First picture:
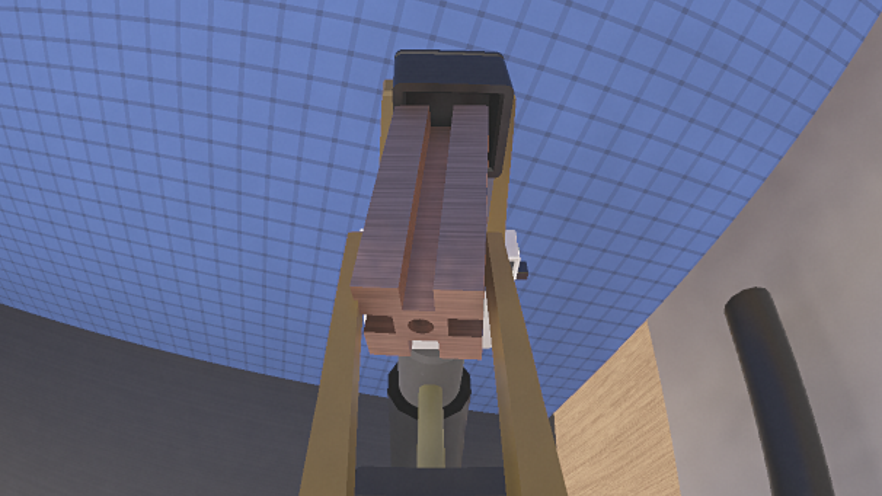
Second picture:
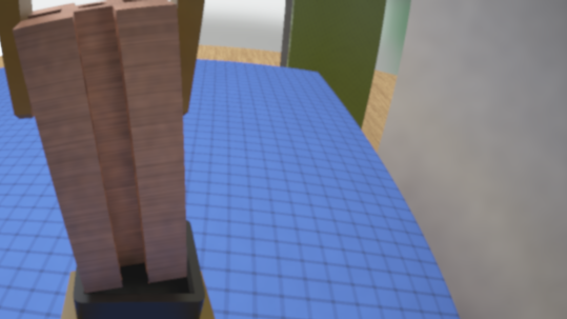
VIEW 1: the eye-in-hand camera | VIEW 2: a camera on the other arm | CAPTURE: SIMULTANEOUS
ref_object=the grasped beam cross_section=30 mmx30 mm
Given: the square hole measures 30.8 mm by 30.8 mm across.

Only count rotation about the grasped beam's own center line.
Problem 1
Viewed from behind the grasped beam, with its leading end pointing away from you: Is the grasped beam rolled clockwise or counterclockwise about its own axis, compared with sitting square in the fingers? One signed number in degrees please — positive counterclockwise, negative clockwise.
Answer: 6
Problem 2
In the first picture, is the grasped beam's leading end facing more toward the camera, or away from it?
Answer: Away
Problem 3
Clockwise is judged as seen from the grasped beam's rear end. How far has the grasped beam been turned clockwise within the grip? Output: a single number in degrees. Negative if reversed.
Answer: -6
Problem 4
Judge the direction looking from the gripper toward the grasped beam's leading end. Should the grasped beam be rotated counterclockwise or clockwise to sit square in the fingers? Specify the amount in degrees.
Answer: Clockwise, 6°
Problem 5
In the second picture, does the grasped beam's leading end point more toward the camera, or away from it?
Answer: Away
